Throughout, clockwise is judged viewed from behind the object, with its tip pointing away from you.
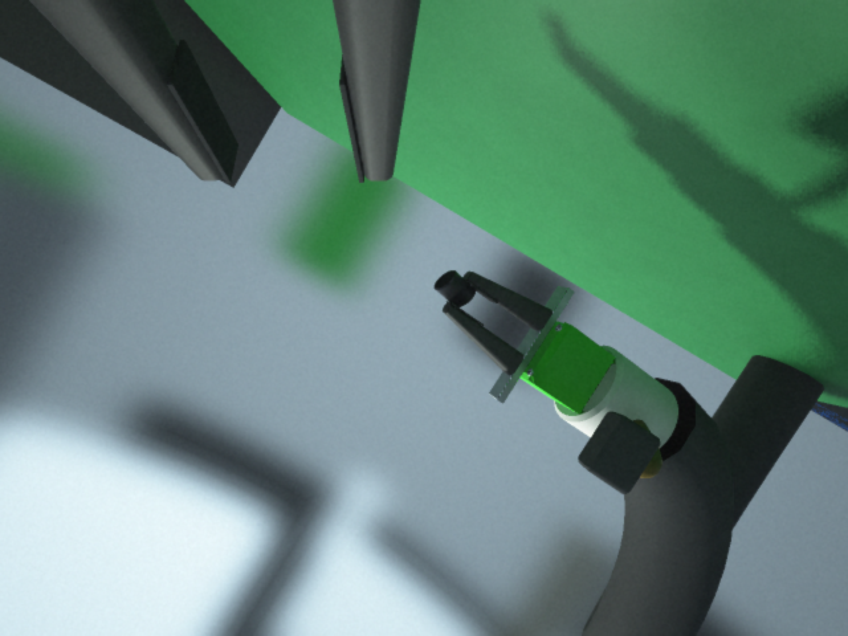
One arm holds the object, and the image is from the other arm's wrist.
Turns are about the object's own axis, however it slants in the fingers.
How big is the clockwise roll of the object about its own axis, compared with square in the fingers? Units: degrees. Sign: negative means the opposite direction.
-22
